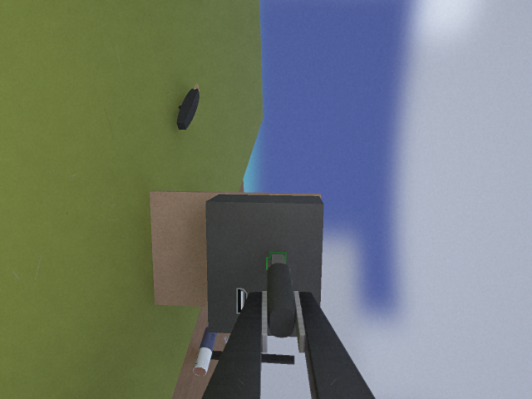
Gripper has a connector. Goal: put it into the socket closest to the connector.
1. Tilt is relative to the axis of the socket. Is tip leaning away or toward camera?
toward
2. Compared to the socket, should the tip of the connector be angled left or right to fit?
Right.
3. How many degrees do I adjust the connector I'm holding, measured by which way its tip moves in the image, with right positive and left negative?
6°
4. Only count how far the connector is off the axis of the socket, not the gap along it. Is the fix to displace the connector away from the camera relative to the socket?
Yes
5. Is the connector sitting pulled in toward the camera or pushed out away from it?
Pulled in toward the camera, 2.1 mm.
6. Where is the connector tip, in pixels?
(277, 263)
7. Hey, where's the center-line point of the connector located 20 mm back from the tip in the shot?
(279, 283)
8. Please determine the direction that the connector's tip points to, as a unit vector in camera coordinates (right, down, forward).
[0.00, -0.31, 0.95]
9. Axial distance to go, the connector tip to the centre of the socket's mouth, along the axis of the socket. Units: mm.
4.6 mm
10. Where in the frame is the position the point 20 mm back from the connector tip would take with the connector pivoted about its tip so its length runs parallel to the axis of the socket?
(275, 276)
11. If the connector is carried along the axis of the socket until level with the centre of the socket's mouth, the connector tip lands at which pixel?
(278, 260)
